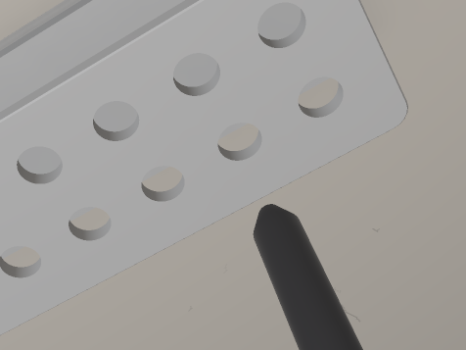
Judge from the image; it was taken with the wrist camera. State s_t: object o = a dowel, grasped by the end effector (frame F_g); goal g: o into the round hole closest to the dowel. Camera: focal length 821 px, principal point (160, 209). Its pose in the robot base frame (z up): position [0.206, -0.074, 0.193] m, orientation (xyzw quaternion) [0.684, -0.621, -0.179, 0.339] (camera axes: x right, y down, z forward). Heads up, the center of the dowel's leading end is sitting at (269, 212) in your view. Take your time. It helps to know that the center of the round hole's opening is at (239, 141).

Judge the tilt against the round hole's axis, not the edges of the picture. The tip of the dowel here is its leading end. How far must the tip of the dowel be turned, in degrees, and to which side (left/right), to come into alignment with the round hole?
3 degrees, right

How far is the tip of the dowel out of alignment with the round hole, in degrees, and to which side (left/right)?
3 degrees, left

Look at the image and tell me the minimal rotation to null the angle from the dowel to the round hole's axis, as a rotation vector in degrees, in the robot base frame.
[-3, 0, 0]

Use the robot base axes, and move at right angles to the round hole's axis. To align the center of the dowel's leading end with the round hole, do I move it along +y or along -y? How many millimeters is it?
0.7 mm +y

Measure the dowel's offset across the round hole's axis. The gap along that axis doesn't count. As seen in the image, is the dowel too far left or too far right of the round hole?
Too far right

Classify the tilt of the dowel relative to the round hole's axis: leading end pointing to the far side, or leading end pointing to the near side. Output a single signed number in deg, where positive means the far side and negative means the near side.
-1

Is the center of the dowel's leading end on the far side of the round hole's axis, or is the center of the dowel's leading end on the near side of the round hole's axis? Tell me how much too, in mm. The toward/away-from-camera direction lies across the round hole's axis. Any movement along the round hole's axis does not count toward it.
0.4 mm to the near side

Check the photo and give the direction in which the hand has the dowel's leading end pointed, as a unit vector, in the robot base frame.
[-0.11, -0.03, -0.99]

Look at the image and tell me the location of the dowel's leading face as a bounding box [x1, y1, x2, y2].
[258, 204, 279, 221]

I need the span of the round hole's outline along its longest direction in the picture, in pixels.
45

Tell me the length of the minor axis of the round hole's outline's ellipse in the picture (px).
37

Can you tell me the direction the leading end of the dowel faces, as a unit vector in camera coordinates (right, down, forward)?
[-0.17, -0.60, 0.78]

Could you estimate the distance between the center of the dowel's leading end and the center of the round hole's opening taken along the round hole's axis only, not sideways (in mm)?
29.8

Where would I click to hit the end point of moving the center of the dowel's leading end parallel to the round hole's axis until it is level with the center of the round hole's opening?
(243, 139)
